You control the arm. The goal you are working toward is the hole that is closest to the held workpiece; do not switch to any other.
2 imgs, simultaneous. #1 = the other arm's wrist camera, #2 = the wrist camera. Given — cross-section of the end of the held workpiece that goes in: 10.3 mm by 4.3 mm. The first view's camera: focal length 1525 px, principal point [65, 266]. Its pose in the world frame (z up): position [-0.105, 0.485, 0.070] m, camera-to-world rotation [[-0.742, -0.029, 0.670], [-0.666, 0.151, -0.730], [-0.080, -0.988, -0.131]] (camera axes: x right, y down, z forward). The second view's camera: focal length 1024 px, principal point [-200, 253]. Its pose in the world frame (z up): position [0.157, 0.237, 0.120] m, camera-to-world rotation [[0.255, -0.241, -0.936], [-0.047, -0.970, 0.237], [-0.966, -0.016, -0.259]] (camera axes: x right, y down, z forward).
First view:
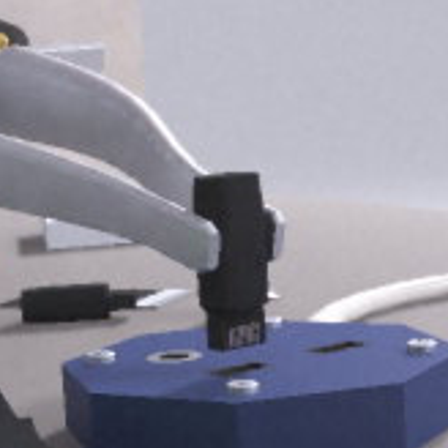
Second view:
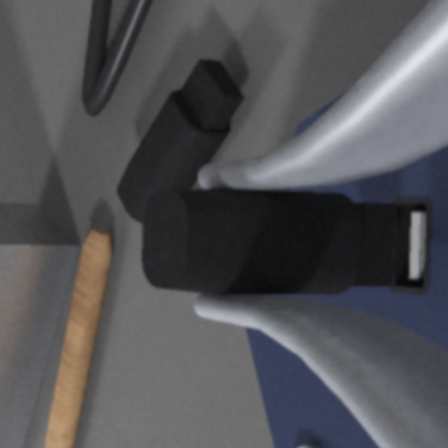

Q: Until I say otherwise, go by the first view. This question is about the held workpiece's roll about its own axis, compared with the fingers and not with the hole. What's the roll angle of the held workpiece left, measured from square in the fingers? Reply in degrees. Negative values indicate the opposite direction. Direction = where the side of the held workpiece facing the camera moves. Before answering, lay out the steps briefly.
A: Across its tip, its midline runs from [215, 351] to [259, 341]
Square in the fingers, that would run from [215, 351] to [259, 341]
So it's rolled about 0°
Answer: 0
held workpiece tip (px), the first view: [237, 346]
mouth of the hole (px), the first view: [238, 369]
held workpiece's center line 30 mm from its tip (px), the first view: [226, 181]
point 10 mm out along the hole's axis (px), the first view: [235, 315]
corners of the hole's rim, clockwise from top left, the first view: [208, 372], [253, 362], [269, 365], [223, 376]
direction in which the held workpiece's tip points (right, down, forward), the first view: [0.08, 0.99, 0.13]
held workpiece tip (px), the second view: [381, 244]
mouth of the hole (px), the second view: [409, 245]
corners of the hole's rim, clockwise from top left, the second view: [396, 203], [426, 203], [423, 288], [393, 286]
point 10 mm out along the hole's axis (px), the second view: [344, 244]
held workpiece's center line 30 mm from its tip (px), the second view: [172, 240]
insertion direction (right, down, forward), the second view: [0.97, 0.02, 0.26]
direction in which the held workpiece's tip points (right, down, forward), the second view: [0.97, 0.02, 0.26]
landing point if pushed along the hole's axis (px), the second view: [409, 245]
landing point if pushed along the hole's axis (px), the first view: [238, 369]
